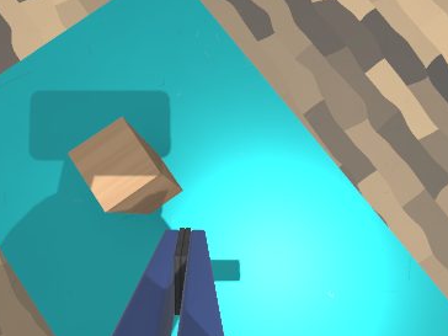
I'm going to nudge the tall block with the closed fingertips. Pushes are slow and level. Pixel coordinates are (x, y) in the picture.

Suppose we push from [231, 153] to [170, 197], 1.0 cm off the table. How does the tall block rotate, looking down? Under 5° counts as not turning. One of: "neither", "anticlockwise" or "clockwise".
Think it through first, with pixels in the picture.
In the picture, it goes mostly left.
The center of mass is at [139, 176]. Projected to the push's height, it's at [152, 183].
The push's line passes below the center of mass.
Pushing left, below the center of mass, turns it clockwise.
Answer: clockwise
